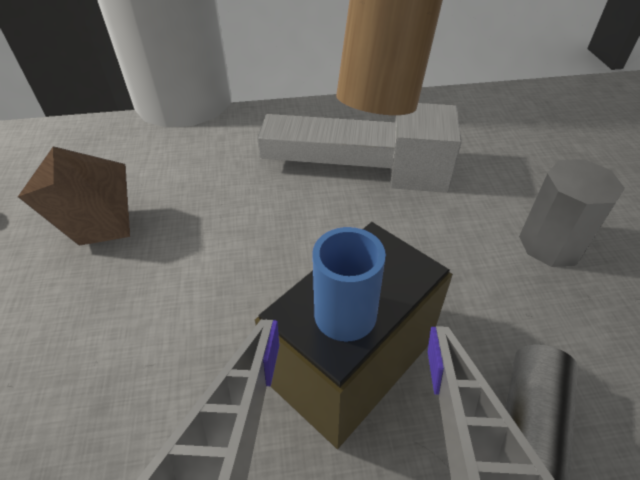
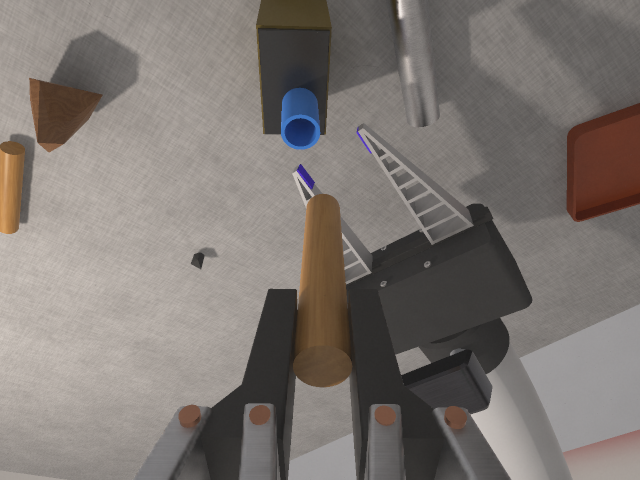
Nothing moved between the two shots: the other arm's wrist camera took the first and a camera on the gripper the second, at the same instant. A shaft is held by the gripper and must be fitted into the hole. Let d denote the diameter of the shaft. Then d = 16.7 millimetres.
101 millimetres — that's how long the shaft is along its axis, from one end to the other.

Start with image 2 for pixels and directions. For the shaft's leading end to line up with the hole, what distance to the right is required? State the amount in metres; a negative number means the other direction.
-0.010

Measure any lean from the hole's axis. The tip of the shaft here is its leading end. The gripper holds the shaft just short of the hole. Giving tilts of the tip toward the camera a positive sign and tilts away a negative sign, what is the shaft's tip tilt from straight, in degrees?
-15°

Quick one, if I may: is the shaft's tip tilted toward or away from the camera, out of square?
Away

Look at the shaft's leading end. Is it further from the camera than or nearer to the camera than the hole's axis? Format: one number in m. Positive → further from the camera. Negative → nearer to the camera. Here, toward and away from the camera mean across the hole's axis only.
0.007

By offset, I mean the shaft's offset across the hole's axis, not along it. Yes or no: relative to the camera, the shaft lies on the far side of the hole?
Yes

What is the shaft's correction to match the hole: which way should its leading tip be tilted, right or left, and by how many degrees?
Left, 3 degrees

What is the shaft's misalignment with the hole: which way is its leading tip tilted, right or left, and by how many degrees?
Right, 3 degrees
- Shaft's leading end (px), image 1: (376, 100)
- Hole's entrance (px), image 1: (348, 253)
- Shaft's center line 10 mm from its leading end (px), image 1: (386, 49)
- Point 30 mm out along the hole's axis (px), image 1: (352, 180)
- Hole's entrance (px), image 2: (300, 132)
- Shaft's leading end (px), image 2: (323, 209)
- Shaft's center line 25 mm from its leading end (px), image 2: (323, 233)
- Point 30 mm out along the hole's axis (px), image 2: (301, 161)
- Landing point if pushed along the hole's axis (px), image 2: (317, 142)
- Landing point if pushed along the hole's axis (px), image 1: (360, 283)

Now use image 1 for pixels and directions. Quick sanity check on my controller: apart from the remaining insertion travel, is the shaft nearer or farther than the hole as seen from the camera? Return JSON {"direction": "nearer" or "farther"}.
{"direction": "nearer"}

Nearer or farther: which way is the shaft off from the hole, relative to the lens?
Nearer
